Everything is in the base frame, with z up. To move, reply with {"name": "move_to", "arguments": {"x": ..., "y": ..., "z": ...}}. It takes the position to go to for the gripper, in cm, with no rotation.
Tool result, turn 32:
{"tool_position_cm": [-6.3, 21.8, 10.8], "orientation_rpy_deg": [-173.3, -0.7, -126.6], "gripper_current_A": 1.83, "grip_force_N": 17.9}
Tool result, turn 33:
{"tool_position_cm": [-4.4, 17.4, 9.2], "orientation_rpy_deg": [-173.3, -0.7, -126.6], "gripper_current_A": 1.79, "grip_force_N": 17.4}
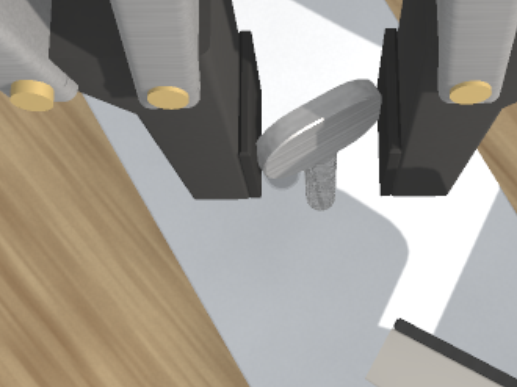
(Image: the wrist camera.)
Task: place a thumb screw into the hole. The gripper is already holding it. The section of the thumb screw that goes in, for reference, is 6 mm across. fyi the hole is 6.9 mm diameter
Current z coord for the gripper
9.2 cm
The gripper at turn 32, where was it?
[-6.3, 21.8, 10.8]
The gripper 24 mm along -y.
{"name": "move_to", "arguments": {"x": -4.4, "y": 15.0, "z": 9.2}}
